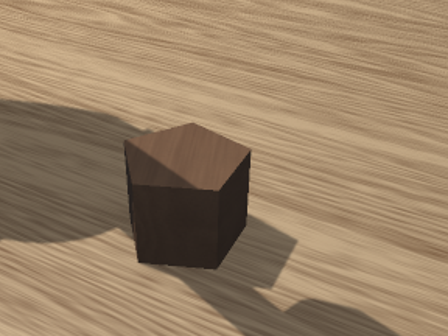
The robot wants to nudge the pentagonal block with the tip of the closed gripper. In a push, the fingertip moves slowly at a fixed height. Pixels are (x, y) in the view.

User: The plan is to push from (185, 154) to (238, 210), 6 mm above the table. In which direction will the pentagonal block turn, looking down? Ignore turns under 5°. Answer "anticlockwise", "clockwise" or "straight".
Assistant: clockwise
